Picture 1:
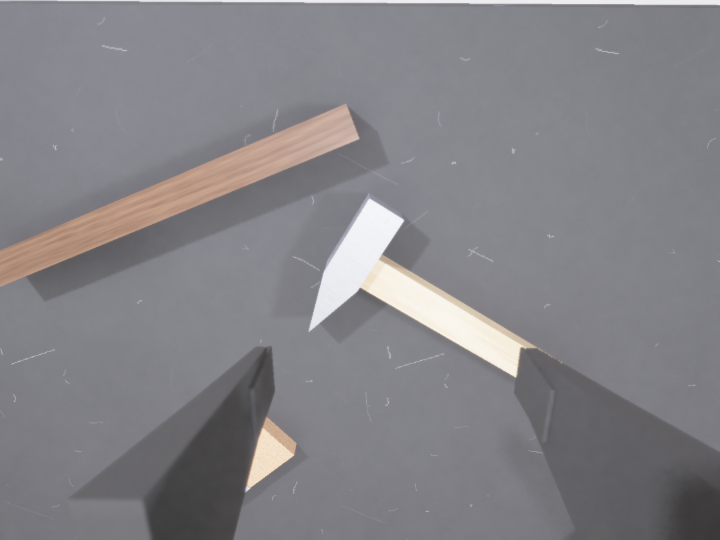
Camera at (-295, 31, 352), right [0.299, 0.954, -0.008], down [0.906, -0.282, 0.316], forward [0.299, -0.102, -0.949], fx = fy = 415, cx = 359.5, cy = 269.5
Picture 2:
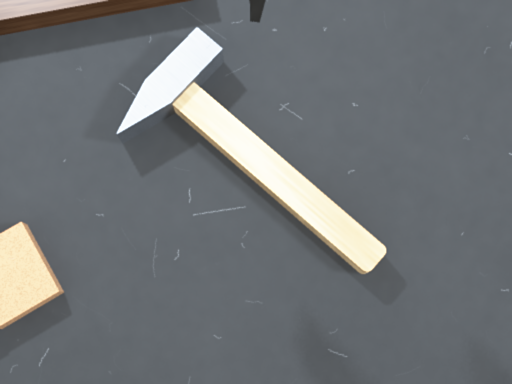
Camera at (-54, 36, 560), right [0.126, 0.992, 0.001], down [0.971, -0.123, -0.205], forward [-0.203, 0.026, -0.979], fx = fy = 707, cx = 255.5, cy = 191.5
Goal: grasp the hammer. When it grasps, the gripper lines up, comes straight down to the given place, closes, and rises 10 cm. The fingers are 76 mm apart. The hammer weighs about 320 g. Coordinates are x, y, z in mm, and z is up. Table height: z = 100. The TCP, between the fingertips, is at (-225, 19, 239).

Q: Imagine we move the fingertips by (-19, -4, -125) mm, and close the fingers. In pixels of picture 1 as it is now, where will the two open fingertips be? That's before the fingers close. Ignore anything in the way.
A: (299, 228) and (428, 228)

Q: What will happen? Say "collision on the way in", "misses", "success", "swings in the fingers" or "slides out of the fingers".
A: success
